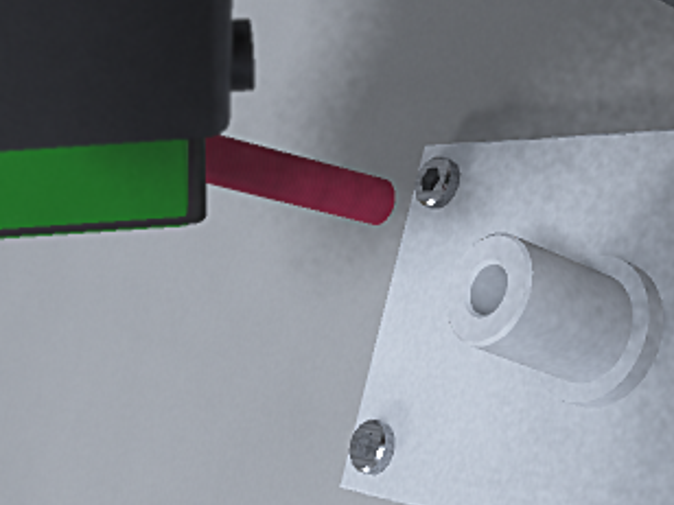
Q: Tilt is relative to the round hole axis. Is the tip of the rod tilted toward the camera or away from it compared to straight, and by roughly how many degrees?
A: Away from the camera, 2°

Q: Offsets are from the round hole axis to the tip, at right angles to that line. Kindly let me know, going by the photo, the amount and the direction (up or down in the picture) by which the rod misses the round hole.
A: Up, 4.0 mm

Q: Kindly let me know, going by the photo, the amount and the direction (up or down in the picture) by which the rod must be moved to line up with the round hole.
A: Down, 4.0 mm

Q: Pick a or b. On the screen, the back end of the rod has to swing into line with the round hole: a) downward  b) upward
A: b

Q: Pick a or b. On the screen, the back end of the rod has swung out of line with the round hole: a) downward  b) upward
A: a

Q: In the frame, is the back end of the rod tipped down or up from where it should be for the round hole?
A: down

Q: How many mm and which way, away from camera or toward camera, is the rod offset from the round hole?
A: 7.7 mm away from the camera.

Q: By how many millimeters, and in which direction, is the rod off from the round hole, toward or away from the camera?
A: 7.7 mm away from the camera

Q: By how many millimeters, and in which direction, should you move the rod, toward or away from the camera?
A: 7.7 mm toward the camera
